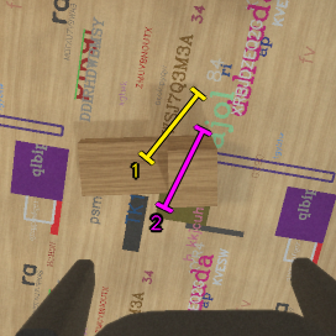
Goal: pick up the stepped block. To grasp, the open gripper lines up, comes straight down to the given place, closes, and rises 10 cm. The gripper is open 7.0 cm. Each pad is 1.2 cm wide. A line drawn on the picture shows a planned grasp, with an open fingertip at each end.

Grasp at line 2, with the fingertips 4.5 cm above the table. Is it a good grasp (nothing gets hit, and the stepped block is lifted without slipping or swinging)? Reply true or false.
false
